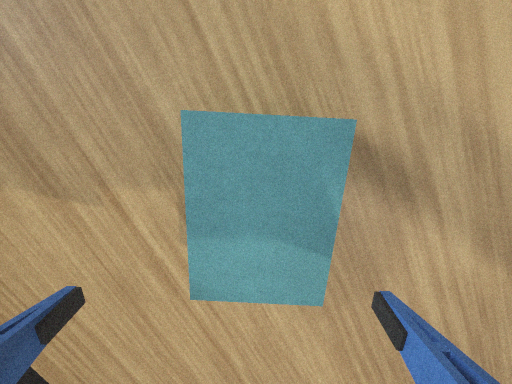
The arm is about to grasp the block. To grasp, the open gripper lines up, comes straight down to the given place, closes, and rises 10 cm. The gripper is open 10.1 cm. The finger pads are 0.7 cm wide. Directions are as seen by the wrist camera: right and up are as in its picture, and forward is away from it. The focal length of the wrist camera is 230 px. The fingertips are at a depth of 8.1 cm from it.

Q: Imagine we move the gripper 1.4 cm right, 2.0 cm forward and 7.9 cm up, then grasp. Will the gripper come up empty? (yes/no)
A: yes

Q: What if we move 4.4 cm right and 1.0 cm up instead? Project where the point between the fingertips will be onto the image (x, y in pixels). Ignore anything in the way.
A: [352, 266]

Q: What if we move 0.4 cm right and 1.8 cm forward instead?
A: [242, 277]

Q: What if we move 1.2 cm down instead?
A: [227, 330]
